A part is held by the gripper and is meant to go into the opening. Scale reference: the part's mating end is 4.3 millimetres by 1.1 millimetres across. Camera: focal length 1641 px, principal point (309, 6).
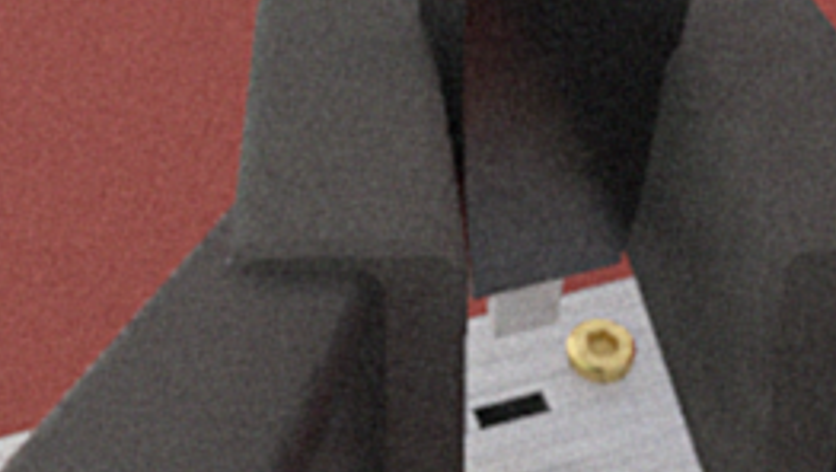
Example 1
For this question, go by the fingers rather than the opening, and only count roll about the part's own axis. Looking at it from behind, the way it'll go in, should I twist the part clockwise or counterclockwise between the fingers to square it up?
clockwise
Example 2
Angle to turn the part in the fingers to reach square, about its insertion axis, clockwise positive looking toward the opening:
+16°
